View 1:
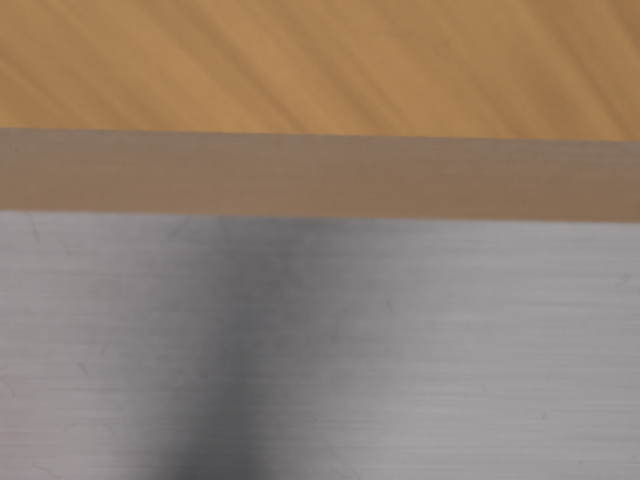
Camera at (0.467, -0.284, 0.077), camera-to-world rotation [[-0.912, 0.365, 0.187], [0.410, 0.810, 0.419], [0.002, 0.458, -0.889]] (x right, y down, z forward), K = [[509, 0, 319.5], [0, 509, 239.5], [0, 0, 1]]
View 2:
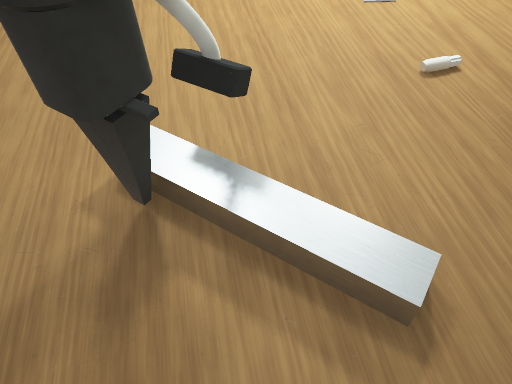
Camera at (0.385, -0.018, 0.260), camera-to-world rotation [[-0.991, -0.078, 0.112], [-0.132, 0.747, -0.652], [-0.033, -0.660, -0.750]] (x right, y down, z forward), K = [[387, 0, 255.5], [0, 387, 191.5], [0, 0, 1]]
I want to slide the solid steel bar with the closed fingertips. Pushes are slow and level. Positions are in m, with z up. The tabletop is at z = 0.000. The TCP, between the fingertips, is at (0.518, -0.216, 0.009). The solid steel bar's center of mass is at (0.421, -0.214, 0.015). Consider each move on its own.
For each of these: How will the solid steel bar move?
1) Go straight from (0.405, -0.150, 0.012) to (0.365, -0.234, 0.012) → It slides, and turns counterclockwise by about 30° (seen from above).
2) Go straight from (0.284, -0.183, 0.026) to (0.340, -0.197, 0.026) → It slides along with almost no turn.
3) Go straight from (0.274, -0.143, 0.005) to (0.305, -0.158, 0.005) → It slides along with almost no turn.
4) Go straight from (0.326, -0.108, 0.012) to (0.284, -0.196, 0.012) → It slides, and turns counterclockwise by about 20° (seen from above).
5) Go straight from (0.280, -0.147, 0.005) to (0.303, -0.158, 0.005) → It slides along with almost no turn.
